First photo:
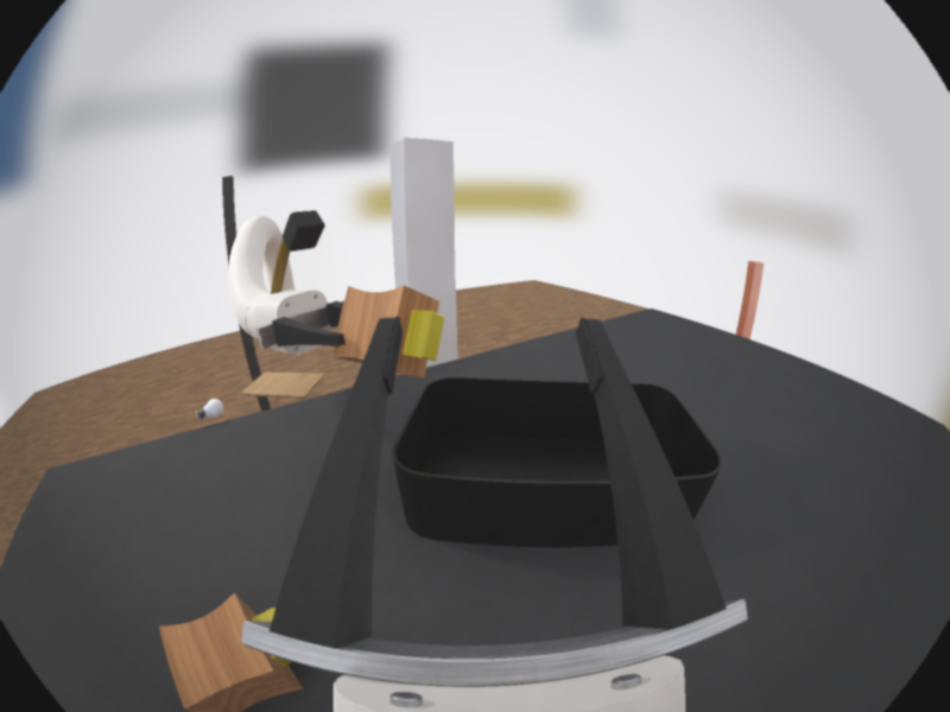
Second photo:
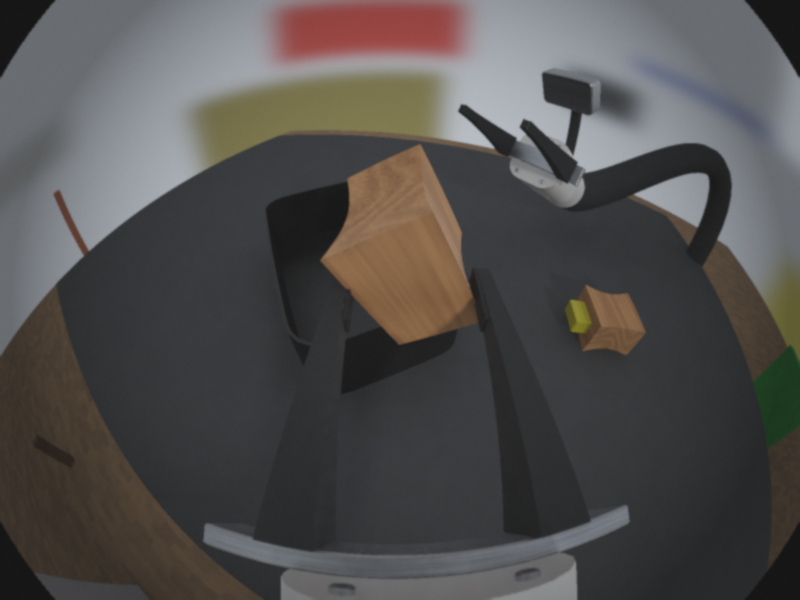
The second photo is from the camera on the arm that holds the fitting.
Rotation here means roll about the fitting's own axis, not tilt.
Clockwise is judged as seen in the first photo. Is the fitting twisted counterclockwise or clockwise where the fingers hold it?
Clockwise
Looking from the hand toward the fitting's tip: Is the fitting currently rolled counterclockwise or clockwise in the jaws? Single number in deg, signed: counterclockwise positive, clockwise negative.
27.3
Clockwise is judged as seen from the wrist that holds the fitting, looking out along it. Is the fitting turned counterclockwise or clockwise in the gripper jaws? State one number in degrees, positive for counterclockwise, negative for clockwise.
27.3
